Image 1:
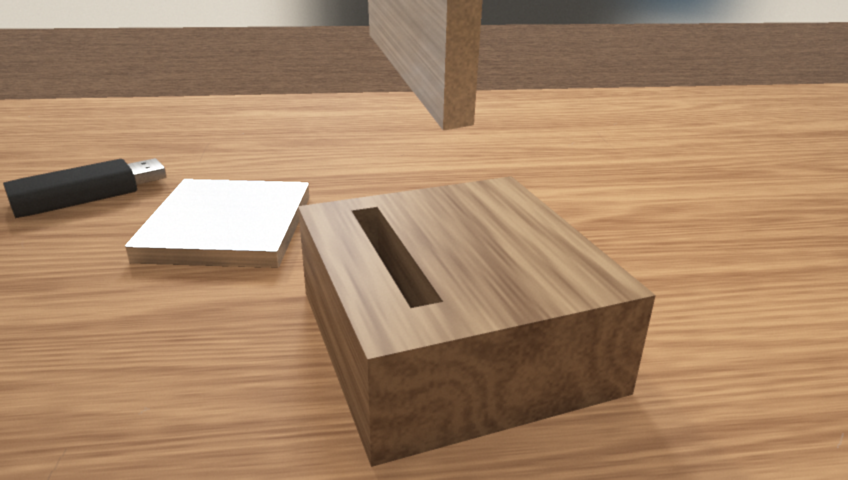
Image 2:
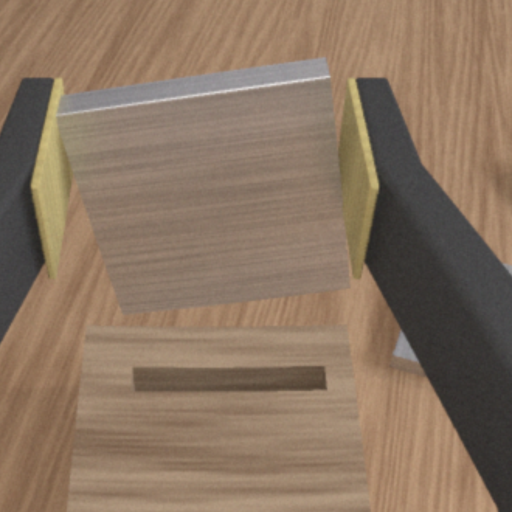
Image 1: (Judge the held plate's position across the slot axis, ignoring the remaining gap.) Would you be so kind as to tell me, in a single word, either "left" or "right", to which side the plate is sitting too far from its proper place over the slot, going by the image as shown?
right
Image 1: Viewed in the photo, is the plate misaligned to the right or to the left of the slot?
Right
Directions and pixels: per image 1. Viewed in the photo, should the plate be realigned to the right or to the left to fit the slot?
Left
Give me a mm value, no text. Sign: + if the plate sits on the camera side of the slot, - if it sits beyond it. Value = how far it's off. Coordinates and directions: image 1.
-2.1
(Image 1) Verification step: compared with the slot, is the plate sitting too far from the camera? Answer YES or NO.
YES
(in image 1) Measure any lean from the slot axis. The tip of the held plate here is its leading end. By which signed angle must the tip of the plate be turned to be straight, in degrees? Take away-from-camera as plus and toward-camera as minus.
-10.6°
